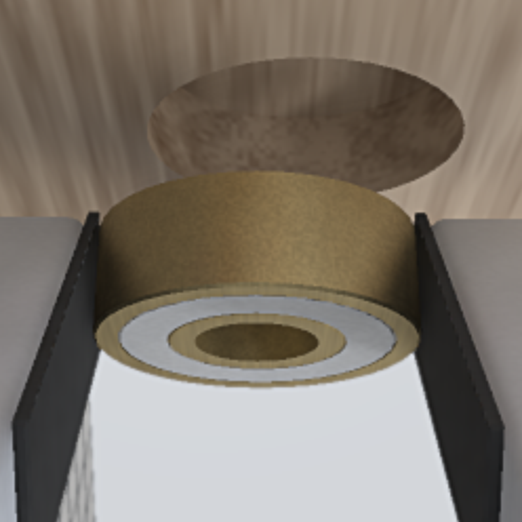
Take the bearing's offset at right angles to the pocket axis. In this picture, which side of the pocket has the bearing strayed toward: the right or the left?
It has strayed toward the left.
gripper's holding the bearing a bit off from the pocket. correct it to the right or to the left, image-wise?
to the right
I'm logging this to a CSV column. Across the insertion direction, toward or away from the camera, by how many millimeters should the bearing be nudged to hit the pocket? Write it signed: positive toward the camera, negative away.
2.5
